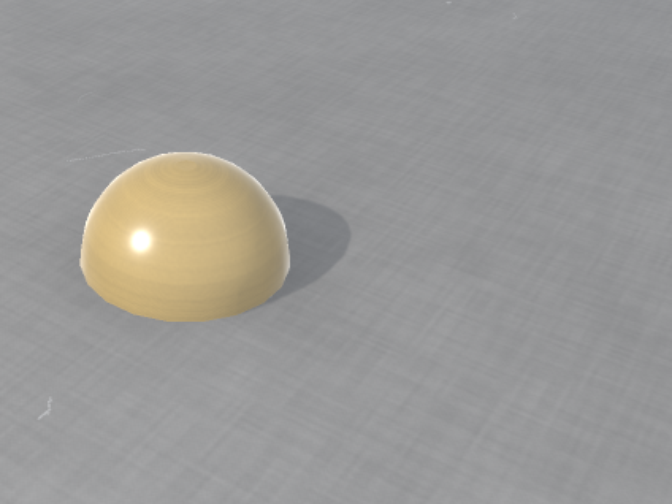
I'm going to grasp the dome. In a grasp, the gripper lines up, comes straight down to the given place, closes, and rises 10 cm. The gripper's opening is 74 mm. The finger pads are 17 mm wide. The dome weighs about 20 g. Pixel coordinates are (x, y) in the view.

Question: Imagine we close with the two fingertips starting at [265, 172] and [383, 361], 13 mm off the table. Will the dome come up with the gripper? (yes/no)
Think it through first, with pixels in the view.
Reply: Way in: a finger hits the dome at [232, 170].
Answer: no
